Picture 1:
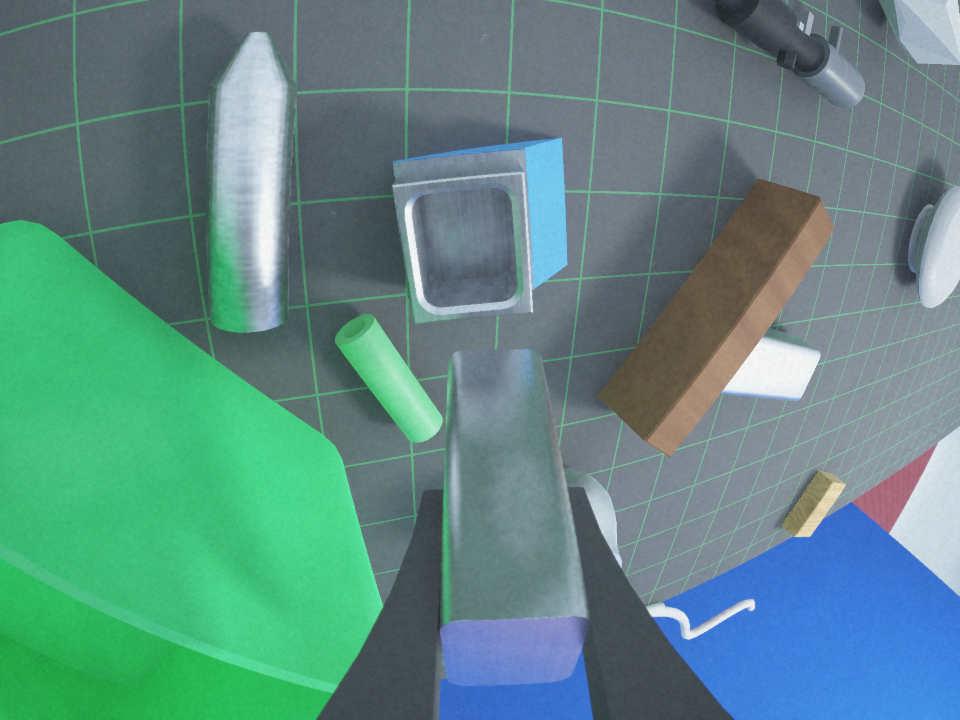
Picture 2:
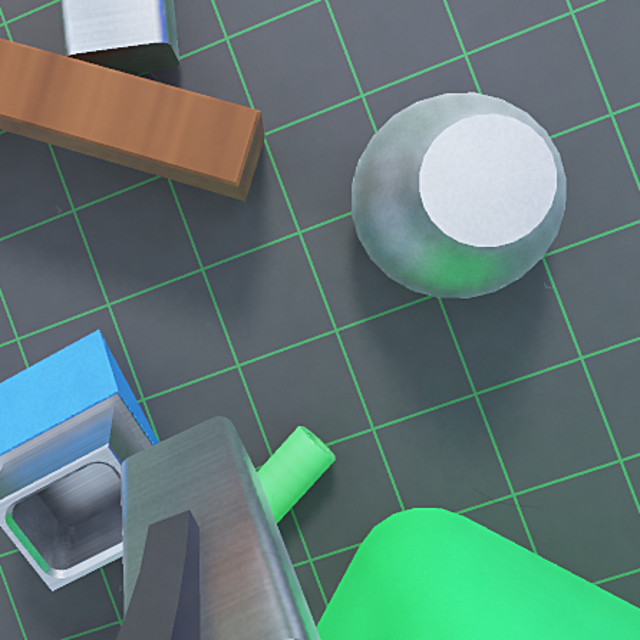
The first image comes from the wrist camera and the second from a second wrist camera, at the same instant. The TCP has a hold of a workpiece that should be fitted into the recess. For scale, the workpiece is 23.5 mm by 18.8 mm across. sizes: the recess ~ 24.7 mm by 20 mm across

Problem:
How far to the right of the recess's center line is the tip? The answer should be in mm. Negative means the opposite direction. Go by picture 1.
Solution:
4.7
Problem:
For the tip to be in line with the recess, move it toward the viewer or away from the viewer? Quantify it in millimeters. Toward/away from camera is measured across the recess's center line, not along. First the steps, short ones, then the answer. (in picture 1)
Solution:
Picture 1: tip at (494, 396), recess at (465, 251)
Picture 2: tip at (191, 475), recess at (79, 521)
Let g be the gap along the axis, d the offset away from picture 1's camera, and s the offset to the right in picture 1
s ≈ 4.7 mm
In picture 1 it looks 29.8 mm out along the axis: 0.32 g + 0.95 d - 0.07 s = 29.8
In picture 2 it looks -11.3 mm out along the axis: 0.6 g - 0.49 d - 0.63 s = -11.3
Solving: g = 9.4 mm, d = 28.5 mm
Final answer: 28.5 mm toward
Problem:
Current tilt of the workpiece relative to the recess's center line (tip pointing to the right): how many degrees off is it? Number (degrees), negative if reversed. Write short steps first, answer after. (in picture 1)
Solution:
Tip at (494, 396)
50 mm back along its center line: (509, 613)
If it were straight, that would be at (509, 598)
The difference has a component of 0.8 px to the right
At about 7.13 px/mm, that's 0.8 / 7.13 = 0.1 mm
Its tail end leans asin(0.1 / 50) = 0° that way
Final answer: 0
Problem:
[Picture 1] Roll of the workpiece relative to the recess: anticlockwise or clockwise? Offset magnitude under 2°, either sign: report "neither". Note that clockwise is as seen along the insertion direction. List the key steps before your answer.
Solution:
Across its tip, its midline runs from (450, 396) to (539, 395)
Matched to the recess, that would run from (450, 399) to (539, 392)
So it's rolled about 5° clockwise
Final answer: clockwise
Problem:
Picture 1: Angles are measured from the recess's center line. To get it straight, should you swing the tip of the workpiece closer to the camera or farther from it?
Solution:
farther
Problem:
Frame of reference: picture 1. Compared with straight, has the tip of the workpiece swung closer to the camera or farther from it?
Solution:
closer
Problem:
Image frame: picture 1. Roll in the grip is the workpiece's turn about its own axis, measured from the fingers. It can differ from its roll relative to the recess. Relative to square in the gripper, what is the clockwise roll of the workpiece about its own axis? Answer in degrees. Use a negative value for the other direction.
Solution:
0
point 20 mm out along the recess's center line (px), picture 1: (465, 289)
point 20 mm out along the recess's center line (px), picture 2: (66, 588)
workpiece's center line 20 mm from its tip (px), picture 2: (204, 538)
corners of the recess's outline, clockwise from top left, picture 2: (3, 513), (104, 460), (152, 529), (55, 579)
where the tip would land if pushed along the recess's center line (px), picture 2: (189, 449)
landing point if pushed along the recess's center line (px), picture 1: (493, 372)
